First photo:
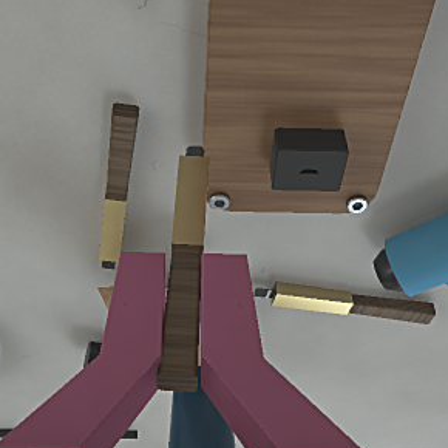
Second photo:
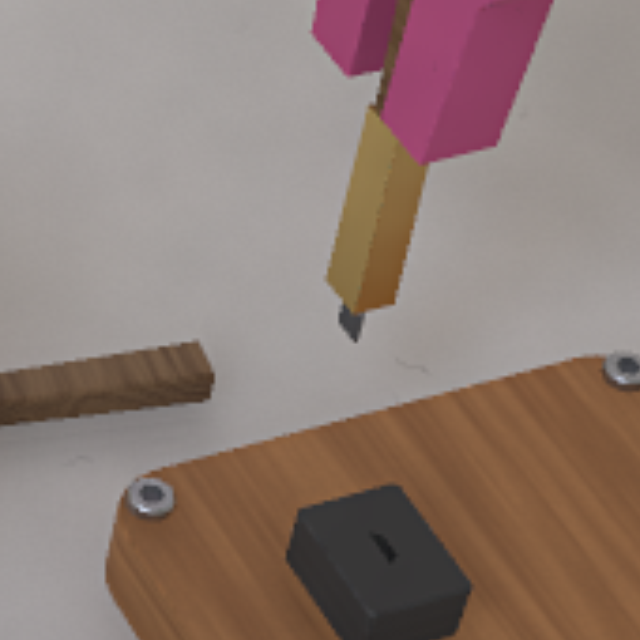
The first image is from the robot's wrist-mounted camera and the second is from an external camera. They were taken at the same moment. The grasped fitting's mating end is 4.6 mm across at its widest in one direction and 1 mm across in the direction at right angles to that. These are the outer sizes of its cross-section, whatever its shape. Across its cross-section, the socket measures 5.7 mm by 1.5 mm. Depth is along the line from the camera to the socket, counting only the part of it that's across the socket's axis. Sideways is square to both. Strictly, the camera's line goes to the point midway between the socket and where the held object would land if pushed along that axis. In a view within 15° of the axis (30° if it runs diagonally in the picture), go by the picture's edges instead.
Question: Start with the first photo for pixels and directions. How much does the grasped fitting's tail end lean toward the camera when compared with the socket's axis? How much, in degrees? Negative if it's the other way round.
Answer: 1
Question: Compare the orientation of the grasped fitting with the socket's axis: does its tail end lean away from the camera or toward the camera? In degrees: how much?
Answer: toward, 1 degree
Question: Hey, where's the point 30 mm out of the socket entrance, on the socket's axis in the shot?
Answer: [322, 254]
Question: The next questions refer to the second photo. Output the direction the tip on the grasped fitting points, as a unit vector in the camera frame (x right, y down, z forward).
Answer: [0.00, 0.73, 0.68]
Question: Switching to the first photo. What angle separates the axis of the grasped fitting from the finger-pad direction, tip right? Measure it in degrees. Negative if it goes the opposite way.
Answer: 3
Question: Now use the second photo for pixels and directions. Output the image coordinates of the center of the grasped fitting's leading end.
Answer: [349, 332]
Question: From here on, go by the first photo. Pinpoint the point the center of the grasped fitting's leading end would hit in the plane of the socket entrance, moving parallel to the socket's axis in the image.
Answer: [195, 134]
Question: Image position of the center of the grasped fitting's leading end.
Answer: [195, 147]
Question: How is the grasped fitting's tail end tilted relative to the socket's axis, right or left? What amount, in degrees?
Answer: left, 3 degrees
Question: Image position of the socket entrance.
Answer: [309, 171]
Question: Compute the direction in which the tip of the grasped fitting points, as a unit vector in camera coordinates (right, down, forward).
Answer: [0.06, -0.75, 0.66]
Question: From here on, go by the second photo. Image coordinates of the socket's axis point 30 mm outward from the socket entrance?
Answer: [437, 380]
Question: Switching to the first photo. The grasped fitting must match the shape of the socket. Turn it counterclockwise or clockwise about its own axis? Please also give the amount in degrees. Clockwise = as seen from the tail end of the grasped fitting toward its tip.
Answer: Unclear from this view: somewhere between 19 degrees clockwise and 9 degrees counterclockwise. A closer look or another angle would help.
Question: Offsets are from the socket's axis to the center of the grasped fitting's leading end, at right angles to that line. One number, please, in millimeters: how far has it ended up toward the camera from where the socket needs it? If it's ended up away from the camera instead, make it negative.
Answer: +16.2 mm
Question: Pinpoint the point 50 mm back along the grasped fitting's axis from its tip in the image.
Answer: [183, 303]
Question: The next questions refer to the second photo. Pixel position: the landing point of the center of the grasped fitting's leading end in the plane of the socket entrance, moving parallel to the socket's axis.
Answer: [342, 359]
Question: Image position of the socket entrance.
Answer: [384, 546]
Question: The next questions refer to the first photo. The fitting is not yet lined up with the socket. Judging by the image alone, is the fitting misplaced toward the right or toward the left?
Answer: Toward the left
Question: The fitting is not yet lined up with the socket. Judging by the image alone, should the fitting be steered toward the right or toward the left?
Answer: Toward the right
